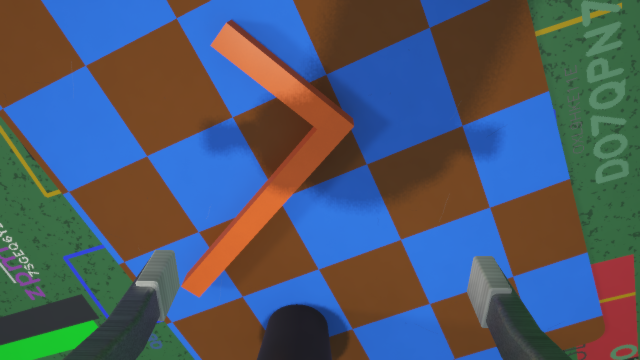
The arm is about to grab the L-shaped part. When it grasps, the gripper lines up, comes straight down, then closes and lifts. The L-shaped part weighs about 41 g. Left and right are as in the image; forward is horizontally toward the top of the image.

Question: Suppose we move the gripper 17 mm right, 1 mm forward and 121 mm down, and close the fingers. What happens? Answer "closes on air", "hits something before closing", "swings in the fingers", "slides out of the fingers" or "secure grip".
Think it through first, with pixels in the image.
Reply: Open fingertips: (271, 134) and (438, 137)
Their height above the table: 11 mm
Way in: clear.
The fingers overlap it by 3 mm from their tips.
Width at the pads: 27 mm
Once gripped, the pads press on it about 20° from head-on.
Weight: about 41 g
Center of mass: (264, 171), 45 mm horizontally from the middle of where it's gripped
The pads can hold that.
Answer: secure grip

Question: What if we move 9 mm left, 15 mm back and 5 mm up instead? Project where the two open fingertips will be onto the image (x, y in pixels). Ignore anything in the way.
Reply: (153, 314) and (439, 320)
